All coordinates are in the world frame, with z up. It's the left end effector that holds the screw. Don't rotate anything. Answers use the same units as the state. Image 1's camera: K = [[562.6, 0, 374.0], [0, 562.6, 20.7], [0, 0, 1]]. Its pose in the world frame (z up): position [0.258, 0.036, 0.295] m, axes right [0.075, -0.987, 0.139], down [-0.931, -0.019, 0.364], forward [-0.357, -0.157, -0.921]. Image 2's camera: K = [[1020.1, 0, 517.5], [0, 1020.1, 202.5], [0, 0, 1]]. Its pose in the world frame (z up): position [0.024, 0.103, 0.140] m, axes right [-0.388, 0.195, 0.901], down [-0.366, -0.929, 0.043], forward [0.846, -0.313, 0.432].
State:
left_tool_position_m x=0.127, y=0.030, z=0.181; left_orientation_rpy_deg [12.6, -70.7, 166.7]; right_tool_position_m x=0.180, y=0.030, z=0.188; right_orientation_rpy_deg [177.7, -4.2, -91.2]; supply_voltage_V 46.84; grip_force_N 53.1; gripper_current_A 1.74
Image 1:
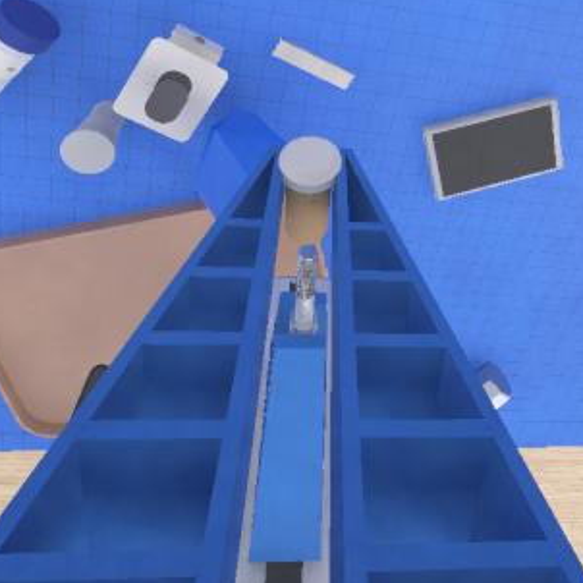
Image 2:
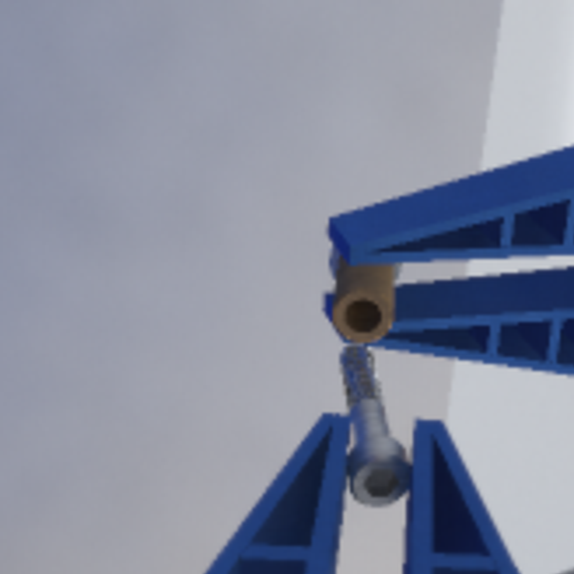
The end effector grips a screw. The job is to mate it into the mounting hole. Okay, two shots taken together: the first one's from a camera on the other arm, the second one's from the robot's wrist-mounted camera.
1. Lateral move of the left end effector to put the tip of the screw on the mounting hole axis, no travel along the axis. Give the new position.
x=0.127, y=0.031, z=0.182

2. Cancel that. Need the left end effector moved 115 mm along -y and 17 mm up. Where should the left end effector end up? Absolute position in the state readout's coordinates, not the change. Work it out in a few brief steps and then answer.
Now at x=0.127, y=0.030, z=0.181
Move by x=0.000, y=-0.115, z=0.017
x: 0.127 + 0.000 = 0.127
y: 0.030 - 0.115 = -0.085
z: 0.181 + 0.017 = 0.198
Answer: x=0.127, y=-0.085, z=0.198
